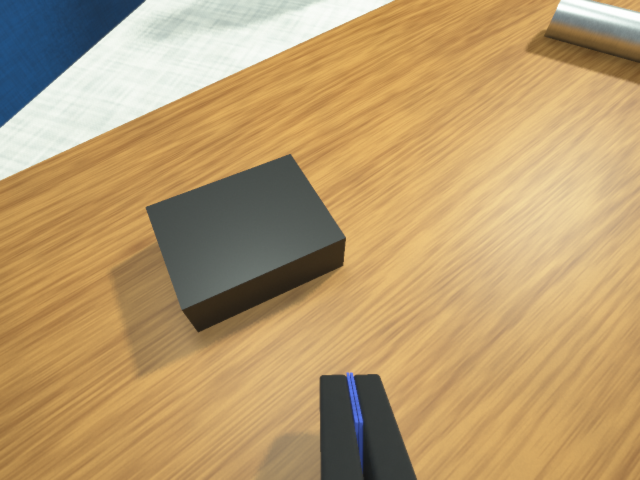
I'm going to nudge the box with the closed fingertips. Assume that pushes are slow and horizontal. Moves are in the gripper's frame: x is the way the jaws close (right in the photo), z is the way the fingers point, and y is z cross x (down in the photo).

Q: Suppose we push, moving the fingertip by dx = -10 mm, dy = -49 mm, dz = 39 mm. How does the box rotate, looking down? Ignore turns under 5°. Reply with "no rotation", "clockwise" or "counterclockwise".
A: counterclockwise

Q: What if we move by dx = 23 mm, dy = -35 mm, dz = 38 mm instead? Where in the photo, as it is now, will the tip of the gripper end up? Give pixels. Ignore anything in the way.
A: (395, 273)

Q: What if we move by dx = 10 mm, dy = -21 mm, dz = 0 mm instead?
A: (379, 336)
